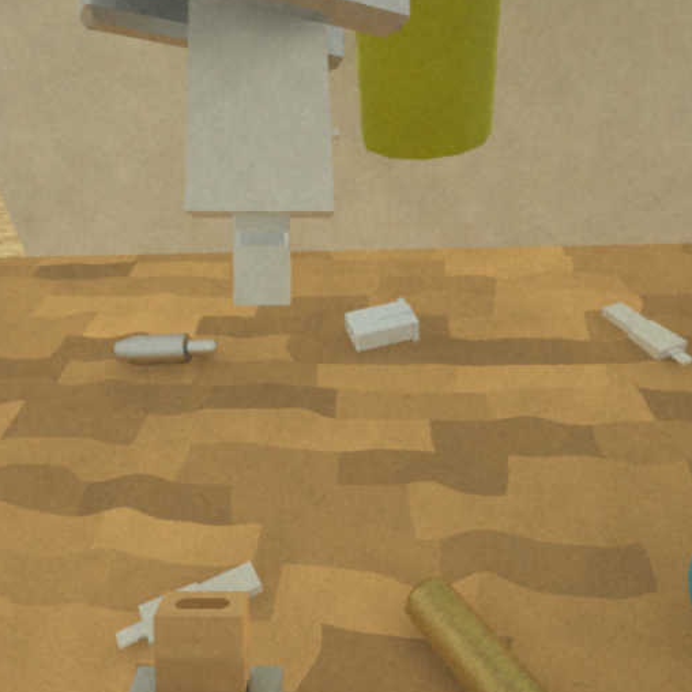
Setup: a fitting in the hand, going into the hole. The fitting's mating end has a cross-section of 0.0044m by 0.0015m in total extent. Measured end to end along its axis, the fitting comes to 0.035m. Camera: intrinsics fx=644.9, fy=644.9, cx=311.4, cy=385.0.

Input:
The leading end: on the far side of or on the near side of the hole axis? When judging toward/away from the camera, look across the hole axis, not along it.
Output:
near side
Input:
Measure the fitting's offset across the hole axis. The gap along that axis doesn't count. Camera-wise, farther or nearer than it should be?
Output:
Nearer
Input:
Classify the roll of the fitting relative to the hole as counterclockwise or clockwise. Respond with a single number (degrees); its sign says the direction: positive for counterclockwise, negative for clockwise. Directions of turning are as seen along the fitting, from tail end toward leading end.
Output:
0
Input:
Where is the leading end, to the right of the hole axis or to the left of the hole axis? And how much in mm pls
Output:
right, 5.3 mm
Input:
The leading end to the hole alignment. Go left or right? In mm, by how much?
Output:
left, 5.3 mm
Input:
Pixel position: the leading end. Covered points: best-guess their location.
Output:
(262, 304)
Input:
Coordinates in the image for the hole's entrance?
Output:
(202, 603)
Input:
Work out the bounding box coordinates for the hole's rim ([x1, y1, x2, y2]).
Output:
[174, 598, 230, 609]
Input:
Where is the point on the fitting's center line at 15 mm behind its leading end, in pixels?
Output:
(259, 100)
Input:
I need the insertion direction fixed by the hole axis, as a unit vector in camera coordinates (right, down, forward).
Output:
[0.00, 0.99, 0.13]
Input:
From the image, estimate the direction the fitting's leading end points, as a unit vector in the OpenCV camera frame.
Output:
[0.00, 0.99, 0.13]
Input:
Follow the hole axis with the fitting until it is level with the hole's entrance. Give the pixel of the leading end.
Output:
(265, 631)
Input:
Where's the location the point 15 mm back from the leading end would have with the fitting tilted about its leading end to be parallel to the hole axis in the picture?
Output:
(260, 100)
